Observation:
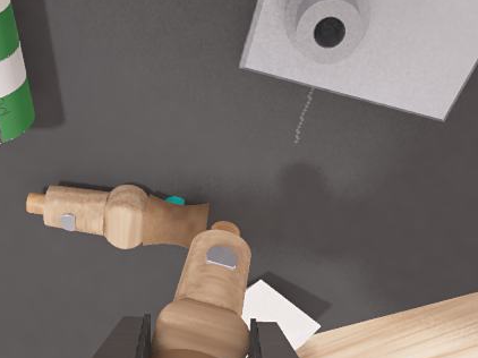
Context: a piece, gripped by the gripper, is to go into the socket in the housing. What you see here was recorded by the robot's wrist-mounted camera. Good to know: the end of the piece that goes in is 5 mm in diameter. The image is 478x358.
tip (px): (225,231)
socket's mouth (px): (329,32)
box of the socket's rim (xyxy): [314, 18, 344, 47]
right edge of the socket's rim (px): (344,32)
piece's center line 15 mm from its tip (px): (209,299)
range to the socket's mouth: 11.9 cm
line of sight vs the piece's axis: 46 degrees
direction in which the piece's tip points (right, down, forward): [0.16, -0.75, 0.64]
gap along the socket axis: 30.1 mm
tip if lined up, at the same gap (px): (342,120)
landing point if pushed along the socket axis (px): (233,136)
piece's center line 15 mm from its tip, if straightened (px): (219,295)
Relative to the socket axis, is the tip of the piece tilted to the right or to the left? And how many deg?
6 degrees right
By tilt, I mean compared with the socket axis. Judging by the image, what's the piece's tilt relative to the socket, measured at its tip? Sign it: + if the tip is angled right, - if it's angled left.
6°
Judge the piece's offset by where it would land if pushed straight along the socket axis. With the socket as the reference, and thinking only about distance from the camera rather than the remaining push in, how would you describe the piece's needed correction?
Closer to the camera
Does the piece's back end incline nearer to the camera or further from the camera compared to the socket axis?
further
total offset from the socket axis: 27.5 mm
